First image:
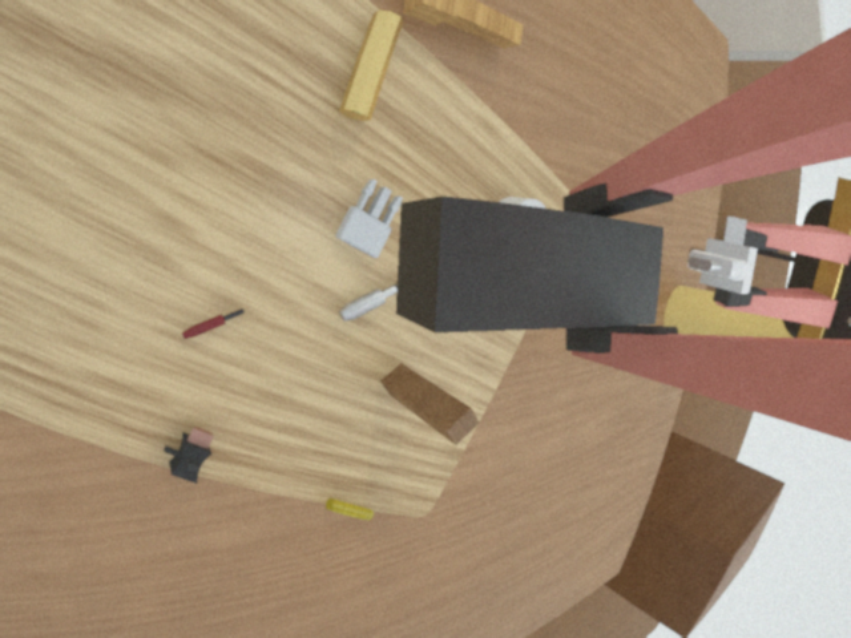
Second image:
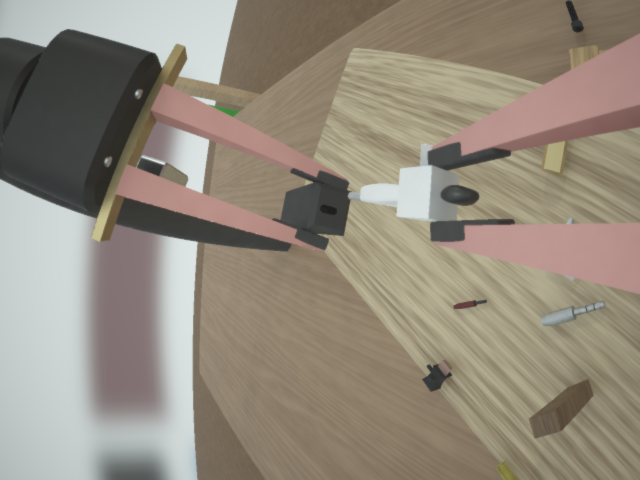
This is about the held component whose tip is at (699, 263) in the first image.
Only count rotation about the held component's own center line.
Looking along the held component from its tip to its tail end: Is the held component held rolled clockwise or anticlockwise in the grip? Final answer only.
Anticlockwise
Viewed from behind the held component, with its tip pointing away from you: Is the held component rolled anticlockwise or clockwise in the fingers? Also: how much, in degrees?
5 deg clockwise
